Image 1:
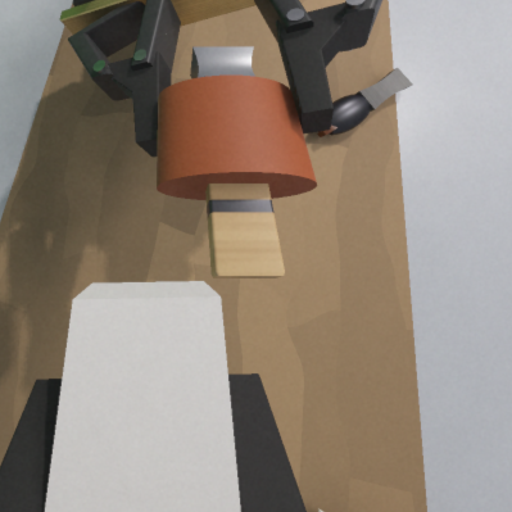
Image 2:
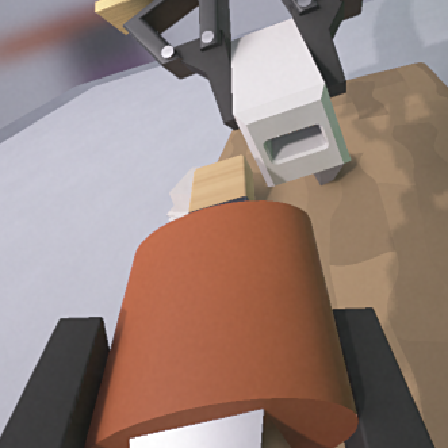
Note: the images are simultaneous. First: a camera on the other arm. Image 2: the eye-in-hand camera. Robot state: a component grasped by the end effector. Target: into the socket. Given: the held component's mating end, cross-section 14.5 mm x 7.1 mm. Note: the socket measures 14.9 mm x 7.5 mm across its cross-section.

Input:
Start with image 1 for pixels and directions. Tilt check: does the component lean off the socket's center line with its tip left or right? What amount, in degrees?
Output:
left, 1°
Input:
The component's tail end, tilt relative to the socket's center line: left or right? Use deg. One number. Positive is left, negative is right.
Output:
-1
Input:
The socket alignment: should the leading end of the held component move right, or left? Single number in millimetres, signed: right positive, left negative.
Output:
-20.3
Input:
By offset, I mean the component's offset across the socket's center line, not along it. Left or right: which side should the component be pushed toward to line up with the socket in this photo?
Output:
left
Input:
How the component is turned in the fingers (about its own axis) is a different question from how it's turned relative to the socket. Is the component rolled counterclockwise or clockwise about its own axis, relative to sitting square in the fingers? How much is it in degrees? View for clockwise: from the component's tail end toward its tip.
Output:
counterclockwise, 20°
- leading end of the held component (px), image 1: (247, 277)
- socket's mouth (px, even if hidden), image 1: (150, 286)
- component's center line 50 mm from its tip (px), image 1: (223, 86)
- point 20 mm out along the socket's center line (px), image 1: (151, 190)
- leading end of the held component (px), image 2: (223, 170)
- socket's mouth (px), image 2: (296, 144)
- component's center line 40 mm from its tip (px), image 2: (217, 388)
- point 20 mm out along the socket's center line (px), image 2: (315, 216)
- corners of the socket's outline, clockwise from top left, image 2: (264, 143), (319, 124), (327, 146), (274, 163)
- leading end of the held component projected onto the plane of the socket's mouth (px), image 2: (223, 167)
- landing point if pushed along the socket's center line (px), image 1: (248, 283)
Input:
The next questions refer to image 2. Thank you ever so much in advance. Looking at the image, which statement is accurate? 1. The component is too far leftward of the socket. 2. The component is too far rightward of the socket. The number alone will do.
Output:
1
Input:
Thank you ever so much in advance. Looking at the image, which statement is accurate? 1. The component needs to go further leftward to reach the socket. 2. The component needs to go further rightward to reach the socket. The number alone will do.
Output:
2
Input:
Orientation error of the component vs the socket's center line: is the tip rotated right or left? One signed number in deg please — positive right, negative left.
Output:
1
